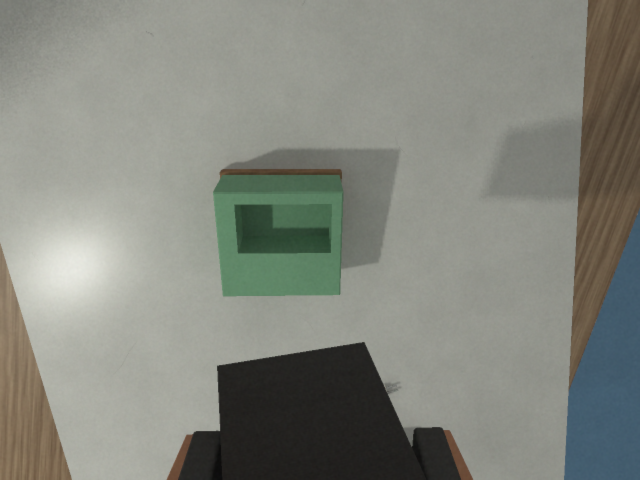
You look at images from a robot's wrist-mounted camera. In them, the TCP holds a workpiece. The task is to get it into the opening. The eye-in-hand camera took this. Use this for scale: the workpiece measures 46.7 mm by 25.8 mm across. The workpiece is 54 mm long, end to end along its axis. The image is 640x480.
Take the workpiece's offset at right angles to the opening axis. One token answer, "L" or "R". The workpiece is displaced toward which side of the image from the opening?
R

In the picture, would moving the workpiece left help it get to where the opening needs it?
Yes

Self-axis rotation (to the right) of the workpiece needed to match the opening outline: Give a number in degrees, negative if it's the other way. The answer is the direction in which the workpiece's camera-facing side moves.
0.9

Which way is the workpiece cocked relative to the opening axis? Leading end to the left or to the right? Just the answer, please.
left

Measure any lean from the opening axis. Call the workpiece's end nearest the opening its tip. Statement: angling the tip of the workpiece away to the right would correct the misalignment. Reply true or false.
true

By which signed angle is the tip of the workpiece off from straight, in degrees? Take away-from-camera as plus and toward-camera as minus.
-4.8°

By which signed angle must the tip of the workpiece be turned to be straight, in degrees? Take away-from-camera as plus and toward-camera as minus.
+4.8°

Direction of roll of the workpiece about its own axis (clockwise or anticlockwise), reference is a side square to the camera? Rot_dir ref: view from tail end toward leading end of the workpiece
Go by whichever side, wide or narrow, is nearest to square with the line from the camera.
clockwise

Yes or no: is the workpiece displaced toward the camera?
No
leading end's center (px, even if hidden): (293, 380)
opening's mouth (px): (283, 229)
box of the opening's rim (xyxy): [234, 204, 332, 253]
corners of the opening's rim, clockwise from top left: (234, 204), (332, 204), (330, 253), (237, 253)
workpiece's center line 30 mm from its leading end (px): (313, 463)
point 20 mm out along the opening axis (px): (282, 246)
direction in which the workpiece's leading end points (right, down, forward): [-0.23, -0.50, 0.84]
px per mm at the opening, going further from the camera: 1.8
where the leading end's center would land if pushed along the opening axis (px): (297, 254)
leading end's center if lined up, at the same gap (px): (272, 346)
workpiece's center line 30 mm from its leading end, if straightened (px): (291, 458)
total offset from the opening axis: 15.2 mm
